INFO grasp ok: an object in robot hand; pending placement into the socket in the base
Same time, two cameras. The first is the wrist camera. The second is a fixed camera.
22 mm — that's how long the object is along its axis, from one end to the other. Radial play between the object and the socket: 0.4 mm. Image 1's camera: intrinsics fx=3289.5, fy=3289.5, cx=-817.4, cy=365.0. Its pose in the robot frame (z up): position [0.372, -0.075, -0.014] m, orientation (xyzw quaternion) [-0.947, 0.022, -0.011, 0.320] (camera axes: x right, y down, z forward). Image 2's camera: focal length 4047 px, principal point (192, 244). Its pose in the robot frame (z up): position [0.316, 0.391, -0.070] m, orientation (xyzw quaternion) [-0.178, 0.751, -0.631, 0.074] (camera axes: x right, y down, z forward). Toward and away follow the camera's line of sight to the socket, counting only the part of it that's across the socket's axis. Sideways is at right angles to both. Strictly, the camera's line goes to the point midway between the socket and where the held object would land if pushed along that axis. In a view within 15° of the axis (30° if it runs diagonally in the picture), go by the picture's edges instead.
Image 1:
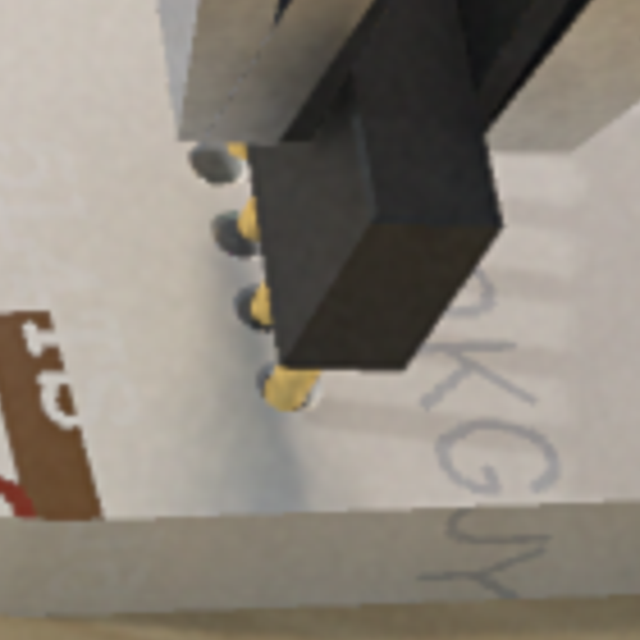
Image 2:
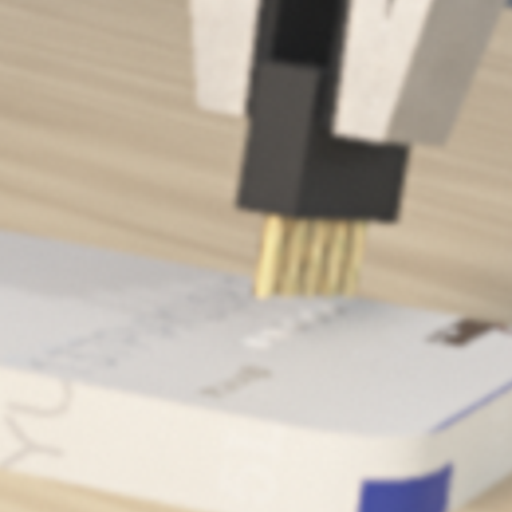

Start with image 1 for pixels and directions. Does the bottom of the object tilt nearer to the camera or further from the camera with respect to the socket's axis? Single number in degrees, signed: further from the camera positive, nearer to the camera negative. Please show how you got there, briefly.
Bottom at (257, 225)
10 mm back along its center line: (316, 120)
If it were straight, that would be at (310, 98)
The difference has a component of 17.5 px nearer to the camera
At about 14.28 px/mm, that's 17.5 / 14.28 = 1.2 mm
Its top leans asin(1.2 / 10) = 7° that way, so its bottom points further from the camera
So: 7
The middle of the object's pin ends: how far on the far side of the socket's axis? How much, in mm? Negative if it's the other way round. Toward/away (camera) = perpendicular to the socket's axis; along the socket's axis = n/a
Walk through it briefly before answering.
Image 1: bottom at (257, 225), socket at (241, 234)
Image 2: bottom at (304, 296), socket at (293, 325)
Let g be the gap along the axis, d the offset away from image 1's camera, and s the offset to the right in image 1
s ≈ 0.6 mm
In image 1 it looks 0.7 mm out along the axis: 0.68 g + 0.73 d = 0.7
In image 2 it looks 2.9 mm out along the axis: 0.98 g - 0.14 d + 0.16 s = 2.9
Solving: g = 2.6 mm, d = -1.5 mm
So: -1.5
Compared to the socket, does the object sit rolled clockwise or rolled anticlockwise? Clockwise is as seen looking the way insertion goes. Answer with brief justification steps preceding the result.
Across its bottom, its midline runs from (238, 224) to (275, 226)
Matched to the socket, that would run from (238, 226) to (275, 224)
So it's rolled about 4° clockwise
So: Clockwise
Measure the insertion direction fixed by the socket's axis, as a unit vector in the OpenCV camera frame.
[-0.01, 0.61, 0.80]
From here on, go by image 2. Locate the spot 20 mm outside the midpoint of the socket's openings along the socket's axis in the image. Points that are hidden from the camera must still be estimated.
(318, 119)
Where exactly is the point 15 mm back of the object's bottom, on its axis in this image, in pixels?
(331, 140)
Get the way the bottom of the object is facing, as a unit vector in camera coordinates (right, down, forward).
[-0.16, 0.98, 0.06]
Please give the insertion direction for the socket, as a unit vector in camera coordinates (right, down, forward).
[-0.11, 0.97, 0.19]
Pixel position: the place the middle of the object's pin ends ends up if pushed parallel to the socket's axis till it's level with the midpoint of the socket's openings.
(301, 323)
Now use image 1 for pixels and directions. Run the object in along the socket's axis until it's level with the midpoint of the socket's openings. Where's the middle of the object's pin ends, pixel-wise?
(243, 257)
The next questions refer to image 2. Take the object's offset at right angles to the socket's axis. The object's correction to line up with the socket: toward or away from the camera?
Toward
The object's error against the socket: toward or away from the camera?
Away
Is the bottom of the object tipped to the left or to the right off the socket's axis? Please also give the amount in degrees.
Left, 3 deg
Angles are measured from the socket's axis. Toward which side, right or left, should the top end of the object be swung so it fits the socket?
left
